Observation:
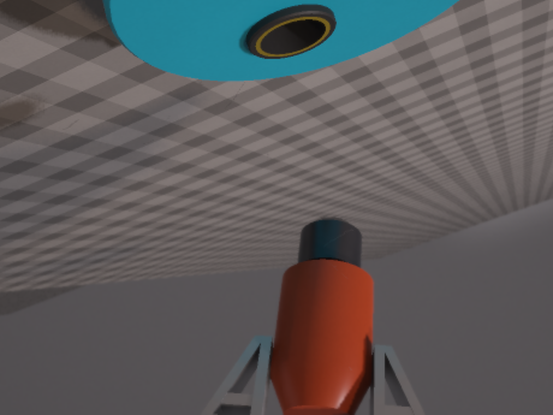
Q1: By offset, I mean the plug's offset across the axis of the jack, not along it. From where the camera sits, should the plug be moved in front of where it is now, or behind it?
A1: in front
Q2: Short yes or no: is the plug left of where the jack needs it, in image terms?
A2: Yes
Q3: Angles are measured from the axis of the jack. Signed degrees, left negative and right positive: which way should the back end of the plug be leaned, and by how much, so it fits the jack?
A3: +18°
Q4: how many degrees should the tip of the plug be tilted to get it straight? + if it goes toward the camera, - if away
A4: +28°
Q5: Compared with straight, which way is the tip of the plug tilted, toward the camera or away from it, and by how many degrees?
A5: Away from the camera, 28°
